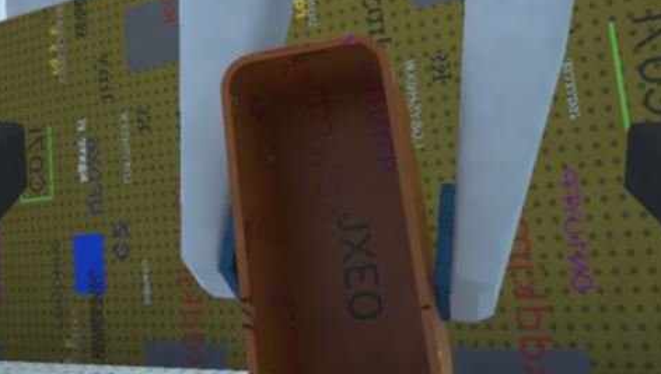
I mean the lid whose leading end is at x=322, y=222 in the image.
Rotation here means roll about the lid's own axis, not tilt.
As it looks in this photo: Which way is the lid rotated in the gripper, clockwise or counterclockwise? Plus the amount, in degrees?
13° counterclockwise
